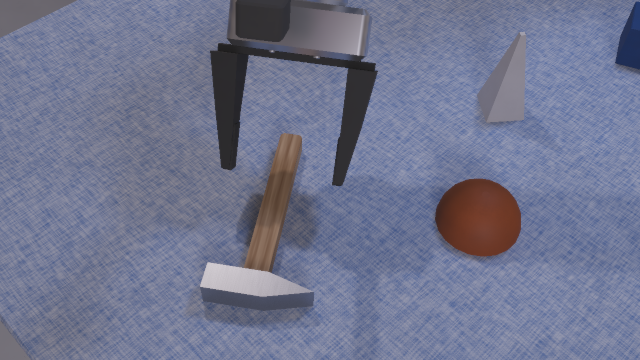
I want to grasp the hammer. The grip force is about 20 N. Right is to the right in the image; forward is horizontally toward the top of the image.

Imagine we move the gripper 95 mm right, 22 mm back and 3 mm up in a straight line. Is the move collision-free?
Yes
